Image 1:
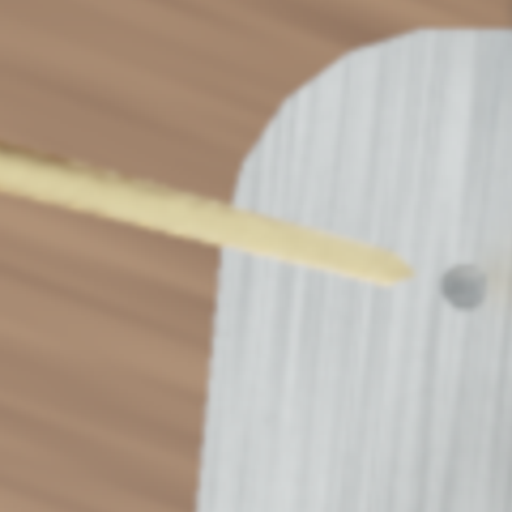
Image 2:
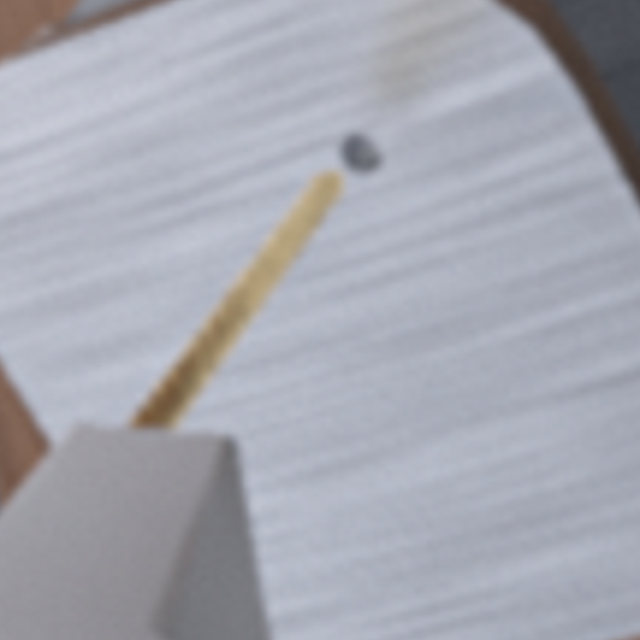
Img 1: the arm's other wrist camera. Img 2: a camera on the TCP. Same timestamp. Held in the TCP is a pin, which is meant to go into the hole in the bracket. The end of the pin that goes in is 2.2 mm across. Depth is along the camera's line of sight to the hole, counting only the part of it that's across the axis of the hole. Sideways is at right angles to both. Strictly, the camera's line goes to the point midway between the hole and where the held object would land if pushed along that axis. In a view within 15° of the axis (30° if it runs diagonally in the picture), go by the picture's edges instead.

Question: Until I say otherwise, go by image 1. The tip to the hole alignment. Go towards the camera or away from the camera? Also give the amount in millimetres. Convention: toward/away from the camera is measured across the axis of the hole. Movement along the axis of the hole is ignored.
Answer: 1.0 mm towards
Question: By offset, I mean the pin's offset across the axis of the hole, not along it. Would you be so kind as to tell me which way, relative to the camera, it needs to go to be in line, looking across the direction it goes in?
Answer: Toward the camera
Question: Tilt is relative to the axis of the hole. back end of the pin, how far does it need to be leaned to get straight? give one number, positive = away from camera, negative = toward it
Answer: -4°
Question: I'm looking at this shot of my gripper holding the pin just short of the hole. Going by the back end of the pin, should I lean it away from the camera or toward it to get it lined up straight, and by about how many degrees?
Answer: Toward the camera, 4°
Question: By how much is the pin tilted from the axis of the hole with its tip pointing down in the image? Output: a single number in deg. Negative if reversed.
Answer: +5
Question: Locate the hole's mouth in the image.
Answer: (464, 286)
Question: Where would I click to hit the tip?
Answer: (414, 274)
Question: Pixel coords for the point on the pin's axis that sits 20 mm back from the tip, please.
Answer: (228, 225)
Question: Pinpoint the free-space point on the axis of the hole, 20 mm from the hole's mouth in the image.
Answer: (322, 275)
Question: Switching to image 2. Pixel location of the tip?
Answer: (339, 171)
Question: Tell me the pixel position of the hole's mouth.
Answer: (360, 154)
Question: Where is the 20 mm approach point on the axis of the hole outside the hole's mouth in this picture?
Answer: (281, 278)
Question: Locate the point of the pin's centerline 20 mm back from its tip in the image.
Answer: (264, 273)
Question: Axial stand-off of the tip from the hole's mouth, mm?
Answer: 5.5 mm
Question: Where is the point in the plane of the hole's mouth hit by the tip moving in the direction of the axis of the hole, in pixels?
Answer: (359, 140)
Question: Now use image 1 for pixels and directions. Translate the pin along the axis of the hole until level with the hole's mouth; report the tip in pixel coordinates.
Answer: (449, 277)
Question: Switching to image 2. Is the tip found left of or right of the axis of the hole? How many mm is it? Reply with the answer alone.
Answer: 0.6 mm left
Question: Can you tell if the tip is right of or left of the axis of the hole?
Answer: left
